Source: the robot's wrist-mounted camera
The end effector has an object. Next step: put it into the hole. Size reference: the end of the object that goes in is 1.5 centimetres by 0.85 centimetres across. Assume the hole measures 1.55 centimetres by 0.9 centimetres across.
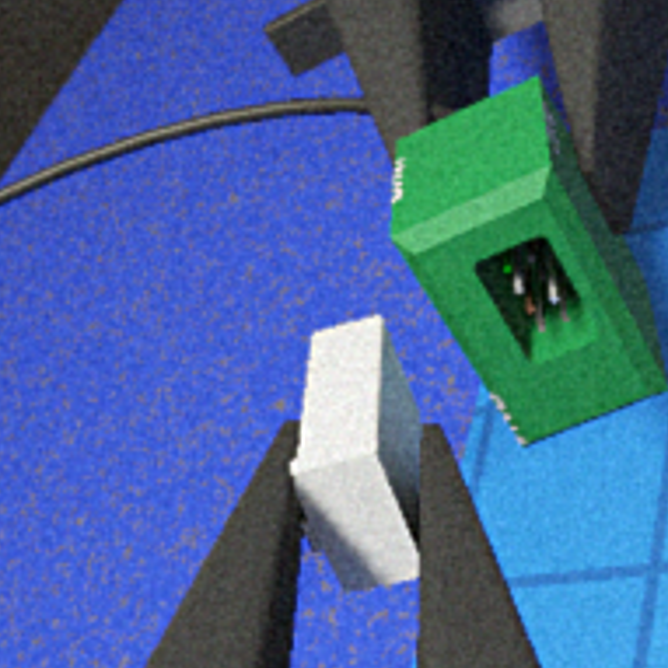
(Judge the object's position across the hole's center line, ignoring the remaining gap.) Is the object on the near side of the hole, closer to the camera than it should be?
No
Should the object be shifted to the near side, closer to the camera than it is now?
Yes
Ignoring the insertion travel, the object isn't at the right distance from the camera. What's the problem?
It's too far from the camera.
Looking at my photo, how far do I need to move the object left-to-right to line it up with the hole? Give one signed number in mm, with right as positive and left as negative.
+19.2 mm
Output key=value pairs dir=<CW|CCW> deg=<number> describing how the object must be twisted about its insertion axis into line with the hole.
dir=CCW deg=10.8
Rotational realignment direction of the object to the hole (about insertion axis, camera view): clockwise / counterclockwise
counterclockwise
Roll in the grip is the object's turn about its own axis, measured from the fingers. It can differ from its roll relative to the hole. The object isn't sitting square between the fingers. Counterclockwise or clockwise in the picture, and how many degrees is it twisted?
Counterclockwise, 19.1°
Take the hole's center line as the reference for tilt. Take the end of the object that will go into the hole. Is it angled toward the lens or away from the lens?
Away from the lens
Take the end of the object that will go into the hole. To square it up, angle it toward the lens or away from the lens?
Toward the lens
